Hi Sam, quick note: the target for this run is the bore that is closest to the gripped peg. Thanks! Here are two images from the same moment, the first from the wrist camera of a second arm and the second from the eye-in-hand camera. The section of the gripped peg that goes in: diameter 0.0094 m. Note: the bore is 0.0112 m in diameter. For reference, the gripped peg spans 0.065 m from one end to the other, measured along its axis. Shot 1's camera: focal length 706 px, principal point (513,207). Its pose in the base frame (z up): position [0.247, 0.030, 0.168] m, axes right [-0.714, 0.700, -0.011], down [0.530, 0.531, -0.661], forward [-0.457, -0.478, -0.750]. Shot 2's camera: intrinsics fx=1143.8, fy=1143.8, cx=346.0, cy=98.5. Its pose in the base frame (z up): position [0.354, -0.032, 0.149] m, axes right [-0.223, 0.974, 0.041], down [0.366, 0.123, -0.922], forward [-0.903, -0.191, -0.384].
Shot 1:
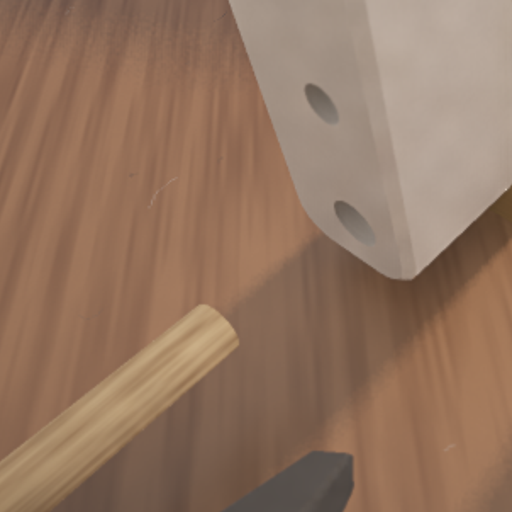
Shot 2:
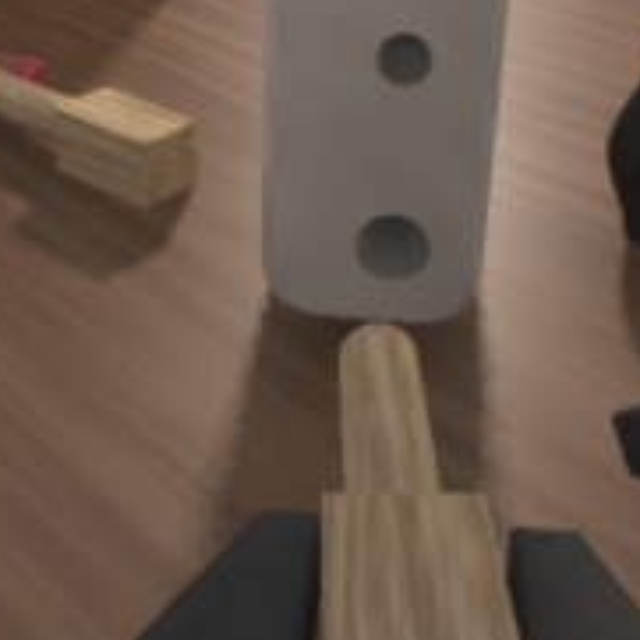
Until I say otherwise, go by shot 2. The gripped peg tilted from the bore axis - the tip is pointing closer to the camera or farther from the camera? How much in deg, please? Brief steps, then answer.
If it were straight, the gripped peg would be seen about 35° from end-on
It's seen about 28° from end-on
Its back end leans 35 - 28 = 7° closer to the camera, so its tip points farther from the camera
Answer: 7° farther

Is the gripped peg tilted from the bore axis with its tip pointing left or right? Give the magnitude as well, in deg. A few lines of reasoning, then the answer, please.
Tip at (377,358)
30 mm back along its center line: (394,506)
If it were straight, that would be at (357,539)
The difference has a component of 32.4 px right
At about 10.33 px/mm, that's 32.4 / 10.33 = 3.1 mm
Its back end leans asin(3.1 / 30) = 6° that way, so its tip points left
Answer: 6° left

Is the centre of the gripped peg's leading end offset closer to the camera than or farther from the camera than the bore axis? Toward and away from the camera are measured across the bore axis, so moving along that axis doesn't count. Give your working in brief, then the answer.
Shot 2: tip at (377,358), bore at (392,248)
Shot 1: tip at (218,326), bore at (354,223)
Let g be the gap along the axis, d the offset away from shot 2's camera, and s the offset to the right in shot 2
s ≈ -0.4 mm
In shot 2 it looks 13.4 mm out along the axis: 0.5 g + 0.87 d = 13.4
In shot 1 it looks 28.0 mm out along the axis: 0.93 g + 0.29 d - 0.21 s = 28.0
Solving: g = 30.7 mm, d = -2.3 mm
Answer: Closer
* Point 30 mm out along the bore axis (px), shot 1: (226,331)
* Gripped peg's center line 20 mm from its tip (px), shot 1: (112,414)
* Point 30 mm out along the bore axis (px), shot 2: (379,370)
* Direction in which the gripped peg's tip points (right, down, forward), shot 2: [-0.03, -0.25, 0.97]
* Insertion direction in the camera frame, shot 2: [0.09, -0.38, 0.92]
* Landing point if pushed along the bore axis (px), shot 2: (390,235)
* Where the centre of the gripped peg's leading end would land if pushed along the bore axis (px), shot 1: (351,215)

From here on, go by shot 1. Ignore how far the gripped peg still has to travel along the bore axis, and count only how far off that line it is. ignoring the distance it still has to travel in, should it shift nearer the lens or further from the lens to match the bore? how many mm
further from the lens, 1.5 mm
